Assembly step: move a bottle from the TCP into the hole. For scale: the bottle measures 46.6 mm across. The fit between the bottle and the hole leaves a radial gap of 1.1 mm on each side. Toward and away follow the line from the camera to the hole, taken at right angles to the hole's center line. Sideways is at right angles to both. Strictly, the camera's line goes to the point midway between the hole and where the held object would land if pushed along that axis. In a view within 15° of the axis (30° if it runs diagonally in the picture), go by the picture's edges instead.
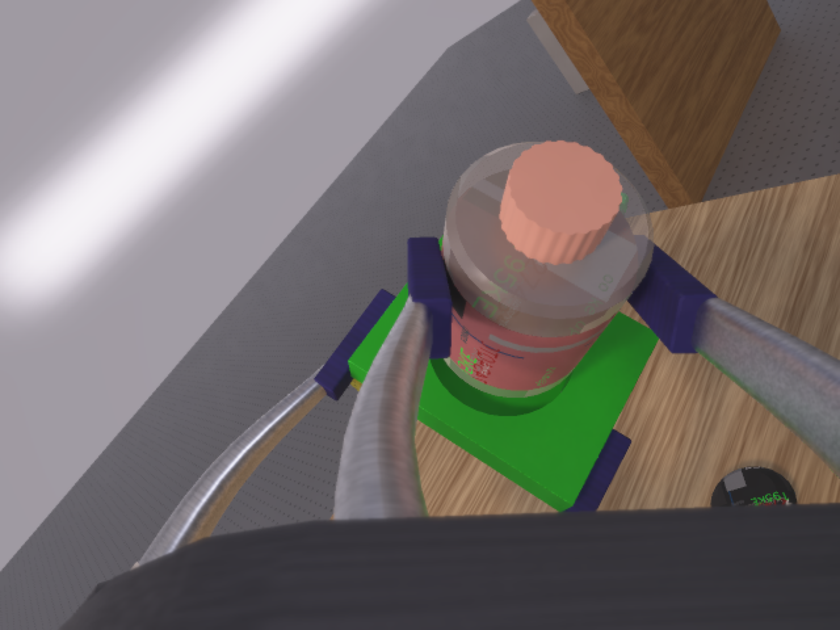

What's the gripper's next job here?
It's lined up and straight, so push it straight in.
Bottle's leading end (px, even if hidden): (508, 326)
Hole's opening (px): (502, 343)
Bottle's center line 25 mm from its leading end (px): (522, 290)
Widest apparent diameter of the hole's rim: 150 px
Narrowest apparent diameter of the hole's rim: 136 px
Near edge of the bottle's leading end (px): (483, 387)
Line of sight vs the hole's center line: 24 deg
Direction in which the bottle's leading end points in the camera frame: [-0.04, 0.43, 0.90]
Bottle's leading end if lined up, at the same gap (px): (508, 327)
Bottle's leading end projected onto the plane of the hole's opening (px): (501, 341)
